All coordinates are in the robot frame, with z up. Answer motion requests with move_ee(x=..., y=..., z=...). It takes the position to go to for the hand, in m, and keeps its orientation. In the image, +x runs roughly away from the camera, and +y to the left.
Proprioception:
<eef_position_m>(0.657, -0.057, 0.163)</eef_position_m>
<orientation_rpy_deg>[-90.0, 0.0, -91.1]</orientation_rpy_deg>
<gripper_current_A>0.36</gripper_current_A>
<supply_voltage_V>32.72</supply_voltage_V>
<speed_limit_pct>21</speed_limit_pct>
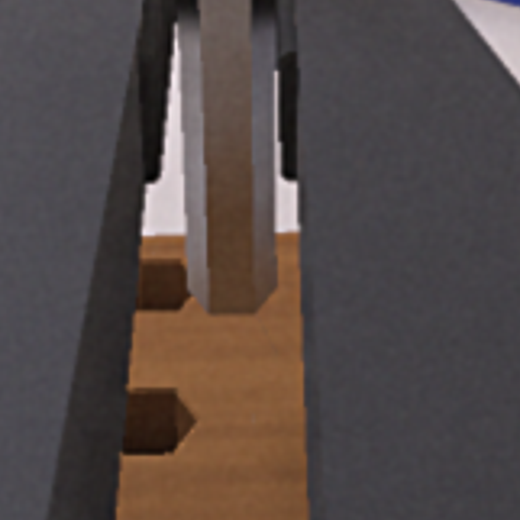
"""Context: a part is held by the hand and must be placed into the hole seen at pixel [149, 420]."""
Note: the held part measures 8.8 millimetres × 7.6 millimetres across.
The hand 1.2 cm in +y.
move_ee(x=0.657, y=-0.045, z=0.163)

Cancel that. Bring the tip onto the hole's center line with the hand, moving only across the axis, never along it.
move_ee(x=0.651, y=-0.049, z=0.163)
